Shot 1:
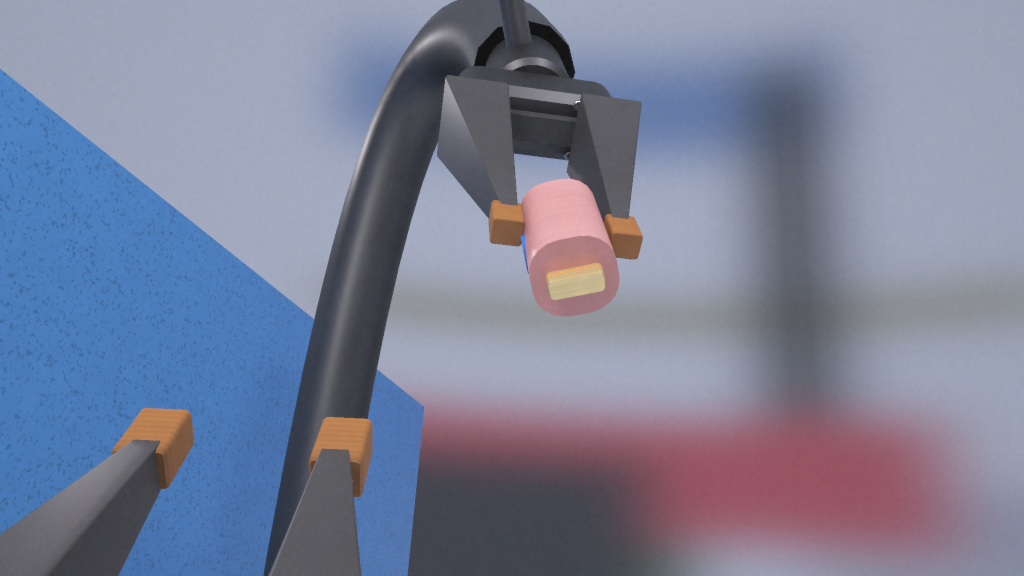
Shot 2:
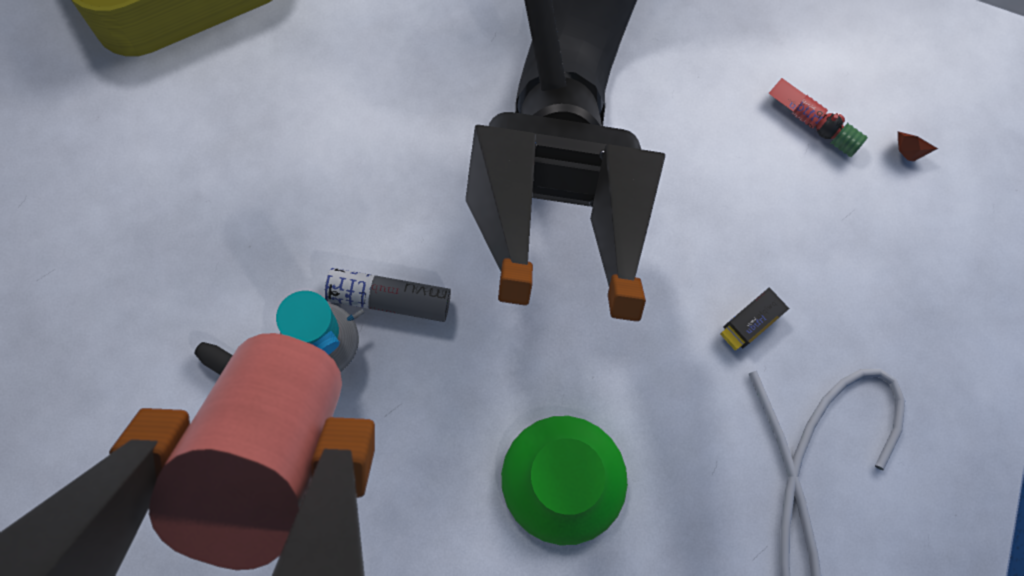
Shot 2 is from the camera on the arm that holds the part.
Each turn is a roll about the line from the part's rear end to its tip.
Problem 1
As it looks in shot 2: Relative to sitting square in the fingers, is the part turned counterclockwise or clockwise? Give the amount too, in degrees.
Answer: clockwise, 19.7°
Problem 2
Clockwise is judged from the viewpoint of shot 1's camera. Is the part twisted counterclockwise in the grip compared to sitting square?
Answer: yes
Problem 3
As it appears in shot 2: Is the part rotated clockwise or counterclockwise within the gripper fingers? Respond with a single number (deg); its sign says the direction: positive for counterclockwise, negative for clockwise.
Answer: -19.7
